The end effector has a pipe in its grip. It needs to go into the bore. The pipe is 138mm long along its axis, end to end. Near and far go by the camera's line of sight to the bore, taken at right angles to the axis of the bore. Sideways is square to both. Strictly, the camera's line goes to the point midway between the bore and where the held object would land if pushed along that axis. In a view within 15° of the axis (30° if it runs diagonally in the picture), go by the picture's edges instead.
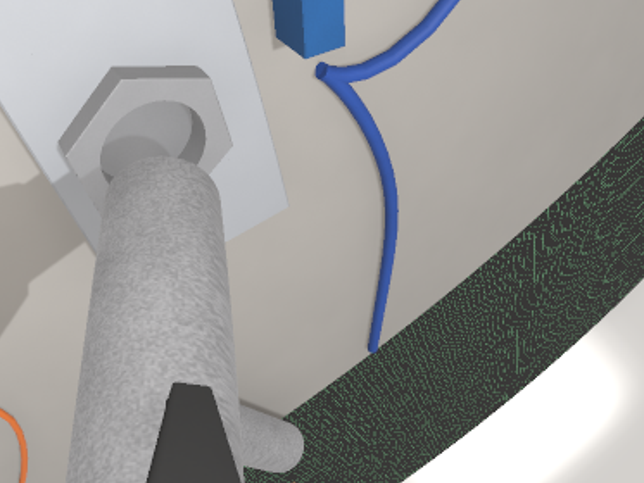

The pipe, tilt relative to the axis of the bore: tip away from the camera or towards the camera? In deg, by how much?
14° away
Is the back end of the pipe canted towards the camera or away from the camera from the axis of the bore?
Towards
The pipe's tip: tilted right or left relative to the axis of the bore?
Right
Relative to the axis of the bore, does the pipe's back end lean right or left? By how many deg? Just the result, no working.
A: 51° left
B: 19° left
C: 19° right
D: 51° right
B
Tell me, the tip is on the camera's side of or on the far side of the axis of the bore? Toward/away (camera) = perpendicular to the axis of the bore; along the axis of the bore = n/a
Far side
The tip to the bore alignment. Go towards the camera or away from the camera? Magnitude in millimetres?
6.8 mm towards
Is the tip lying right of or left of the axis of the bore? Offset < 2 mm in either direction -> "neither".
Left
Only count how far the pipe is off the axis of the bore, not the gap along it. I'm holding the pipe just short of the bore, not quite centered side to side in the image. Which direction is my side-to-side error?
Leftward.
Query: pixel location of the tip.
(162, 206)
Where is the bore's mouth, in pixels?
(154, 150)
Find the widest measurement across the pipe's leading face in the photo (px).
116
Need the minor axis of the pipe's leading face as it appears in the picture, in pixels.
94
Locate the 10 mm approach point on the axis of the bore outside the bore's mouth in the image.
(167, 168)
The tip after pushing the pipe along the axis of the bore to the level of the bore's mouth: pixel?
(144, 178)
